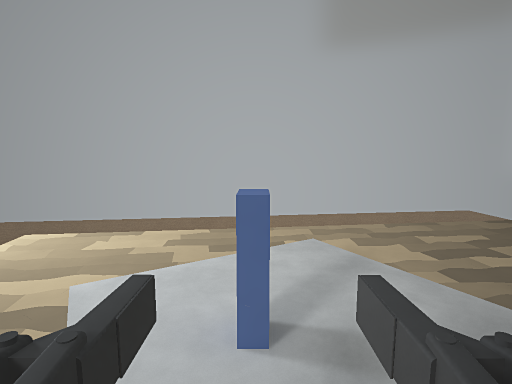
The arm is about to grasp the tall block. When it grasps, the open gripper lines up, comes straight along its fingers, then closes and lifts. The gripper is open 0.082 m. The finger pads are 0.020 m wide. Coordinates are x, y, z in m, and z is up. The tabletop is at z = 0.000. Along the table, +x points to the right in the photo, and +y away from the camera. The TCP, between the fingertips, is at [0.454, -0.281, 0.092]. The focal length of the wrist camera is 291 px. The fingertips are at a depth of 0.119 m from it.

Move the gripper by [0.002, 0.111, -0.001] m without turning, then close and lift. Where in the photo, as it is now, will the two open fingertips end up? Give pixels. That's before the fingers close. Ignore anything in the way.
[206, 229] and [310, 229]

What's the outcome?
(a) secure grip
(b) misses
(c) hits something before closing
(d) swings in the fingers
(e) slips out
a

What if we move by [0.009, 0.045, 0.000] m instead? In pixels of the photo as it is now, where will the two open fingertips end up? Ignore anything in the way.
[198, 258] and [344, 258]

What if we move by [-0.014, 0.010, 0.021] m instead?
[129, 239] and [319, 240]
